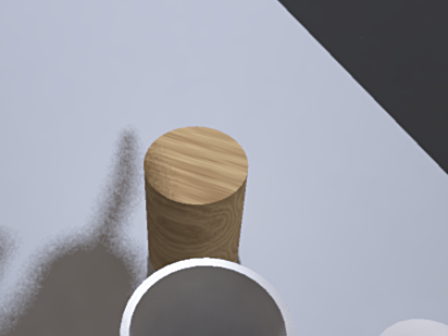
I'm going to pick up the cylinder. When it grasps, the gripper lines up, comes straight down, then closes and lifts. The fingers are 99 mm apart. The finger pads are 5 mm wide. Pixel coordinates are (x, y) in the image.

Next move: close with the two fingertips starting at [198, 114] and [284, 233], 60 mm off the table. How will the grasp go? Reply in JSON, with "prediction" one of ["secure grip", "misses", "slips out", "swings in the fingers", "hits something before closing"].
{"prediction": "slips out"}
